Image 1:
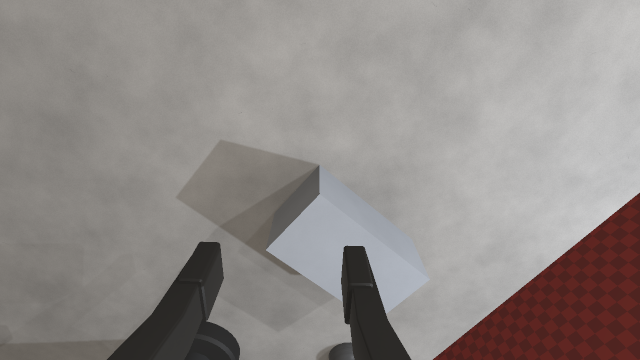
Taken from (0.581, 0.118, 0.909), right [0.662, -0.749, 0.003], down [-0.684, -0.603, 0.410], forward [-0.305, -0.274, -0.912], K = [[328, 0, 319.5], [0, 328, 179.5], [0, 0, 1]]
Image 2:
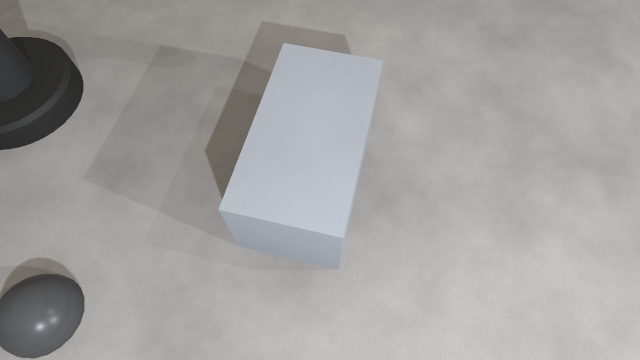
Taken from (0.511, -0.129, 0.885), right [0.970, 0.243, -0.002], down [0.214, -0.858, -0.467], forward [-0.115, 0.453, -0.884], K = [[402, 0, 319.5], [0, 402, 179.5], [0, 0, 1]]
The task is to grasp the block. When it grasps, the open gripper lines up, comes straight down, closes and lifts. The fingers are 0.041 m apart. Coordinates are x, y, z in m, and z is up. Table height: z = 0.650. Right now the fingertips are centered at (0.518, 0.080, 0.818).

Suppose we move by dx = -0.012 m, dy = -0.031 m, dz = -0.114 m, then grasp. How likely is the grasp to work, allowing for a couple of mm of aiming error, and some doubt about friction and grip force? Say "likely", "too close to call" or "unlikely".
unlikely
